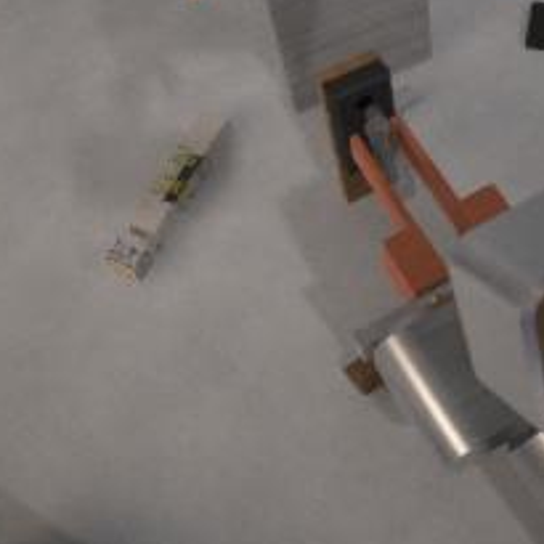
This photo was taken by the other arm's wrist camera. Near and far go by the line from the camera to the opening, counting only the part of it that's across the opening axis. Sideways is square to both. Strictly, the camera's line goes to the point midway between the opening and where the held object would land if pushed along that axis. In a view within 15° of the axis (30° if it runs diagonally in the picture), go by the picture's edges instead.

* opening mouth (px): [364, 103]
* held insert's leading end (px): [372, 110]
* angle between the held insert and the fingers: 16.0°
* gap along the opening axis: 2.4 mm
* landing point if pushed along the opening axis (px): [369, 106]
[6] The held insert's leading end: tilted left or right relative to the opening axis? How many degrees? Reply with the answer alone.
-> right, 12.4°
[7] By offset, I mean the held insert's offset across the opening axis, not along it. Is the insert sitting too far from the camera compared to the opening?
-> Yes
